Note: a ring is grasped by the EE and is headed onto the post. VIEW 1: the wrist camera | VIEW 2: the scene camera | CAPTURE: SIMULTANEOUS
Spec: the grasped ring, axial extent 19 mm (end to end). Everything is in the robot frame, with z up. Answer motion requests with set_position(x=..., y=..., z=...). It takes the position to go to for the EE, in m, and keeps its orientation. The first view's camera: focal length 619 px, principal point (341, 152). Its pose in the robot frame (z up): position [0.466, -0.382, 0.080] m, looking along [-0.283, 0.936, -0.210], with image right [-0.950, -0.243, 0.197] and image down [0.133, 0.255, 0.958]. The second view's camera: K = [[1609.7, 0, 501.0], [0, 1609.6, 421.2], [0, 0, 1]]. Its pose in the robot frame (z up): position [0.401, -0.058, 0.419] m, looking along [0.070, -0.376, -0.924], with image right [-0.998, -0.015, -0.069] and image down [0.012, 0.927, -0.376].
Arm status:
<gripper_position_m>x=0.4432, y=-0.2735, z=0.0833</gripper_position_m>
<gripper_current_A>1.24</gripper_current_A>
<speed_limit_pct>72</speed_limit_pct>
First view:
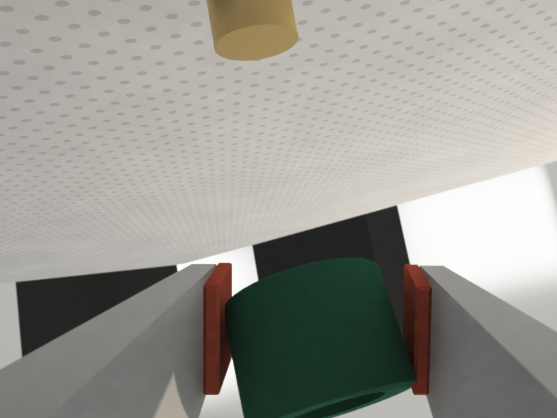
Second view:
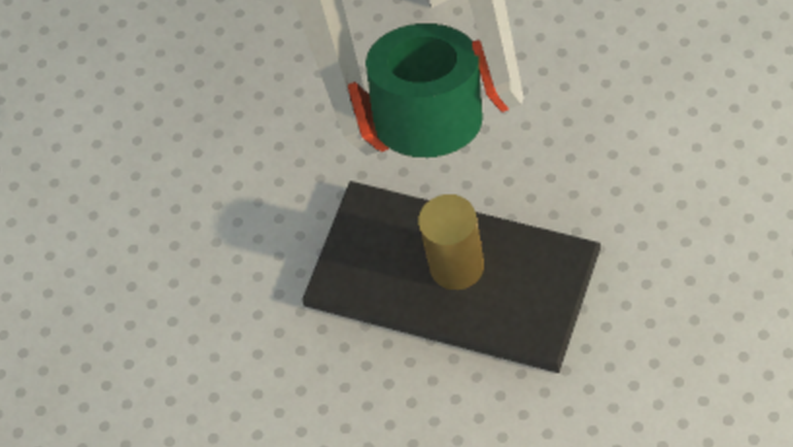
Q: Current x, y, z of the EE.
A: x=0.4432, y=-0.2735, z=0.0833
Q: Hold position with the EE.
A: set_position(x=0.4432, y=-0.2735, z=0.0833)
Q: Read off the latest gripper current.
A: 1.24 A
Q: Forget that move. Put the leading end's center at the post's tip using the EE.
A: set_position(x=0.4430, y=-0.2715, z=0.0373)
